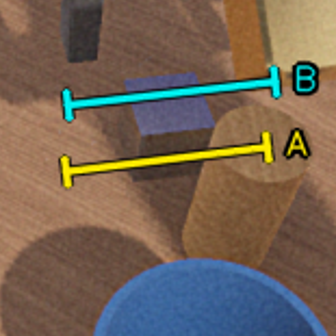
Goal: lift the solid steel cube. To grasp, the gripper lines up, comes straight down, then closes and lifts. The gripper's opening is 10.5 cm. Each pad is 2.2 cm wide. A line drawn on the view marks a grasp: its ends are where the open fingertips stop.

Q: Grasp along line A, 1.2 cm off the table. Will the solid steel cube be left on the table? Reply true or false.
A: false
